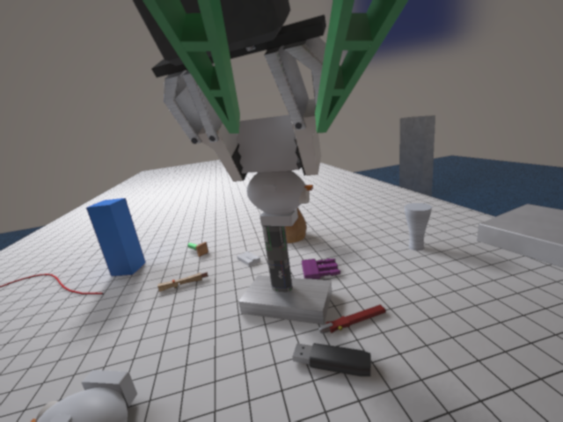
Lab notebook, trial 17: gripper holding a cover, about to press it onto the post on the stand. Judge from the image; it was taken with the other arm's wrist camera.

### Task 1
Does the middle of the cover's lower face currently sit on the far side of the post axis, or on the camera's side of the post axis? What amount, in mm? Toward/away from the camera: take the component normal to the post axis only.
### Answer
Hard to tell from this view: somewhere between 4 mm to the camera's side and 6 mm to the far side. A closer look or another angle would help.

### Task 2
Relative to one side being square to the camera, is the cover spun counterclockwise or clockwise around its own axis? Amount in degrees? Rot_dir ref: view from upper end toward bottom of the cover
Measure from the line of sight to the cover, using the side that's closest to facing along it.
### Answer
Clockwise, 20.4°

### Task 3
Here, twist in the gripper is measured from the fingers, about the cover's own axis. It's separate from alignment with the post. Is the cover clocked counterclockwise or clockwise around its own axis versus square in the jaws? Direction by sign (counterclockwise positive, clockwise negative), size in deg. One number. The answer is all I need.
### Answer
+0.1

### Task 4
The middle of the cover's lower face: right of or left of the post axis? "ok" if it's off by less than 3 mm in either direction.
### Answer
Right

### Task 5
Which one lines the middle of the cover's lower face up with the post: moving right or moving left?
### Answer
Left

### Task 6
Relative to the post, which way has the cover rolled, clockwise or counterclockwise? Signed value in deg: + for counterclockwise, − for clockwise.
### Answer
+1.4
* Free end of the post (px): (273, 224)
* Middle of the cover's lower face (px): (279, 221)
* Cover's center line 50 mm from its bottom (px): (272, 161)
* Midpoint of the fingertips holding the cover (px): (276, 168)
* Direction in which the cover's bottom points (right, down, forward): [0.11, 0.94, 0.31]
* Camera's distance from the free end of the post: 23.0 cm
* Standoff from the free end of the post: 2 mm
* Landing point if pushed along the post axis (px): (279, 223)
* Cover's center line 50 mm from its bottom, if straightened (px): (271, 161)
